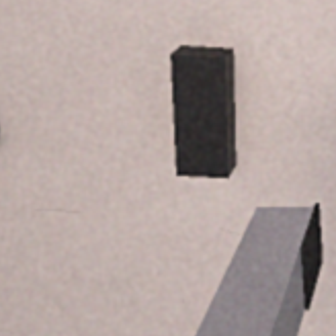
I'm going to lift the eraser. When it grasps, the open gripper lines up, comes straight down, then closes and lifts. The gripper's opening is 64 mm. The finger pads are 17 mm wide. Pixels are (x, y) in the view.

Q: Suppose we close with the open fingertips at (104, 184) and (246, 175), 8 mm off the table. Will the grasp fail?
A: Yes
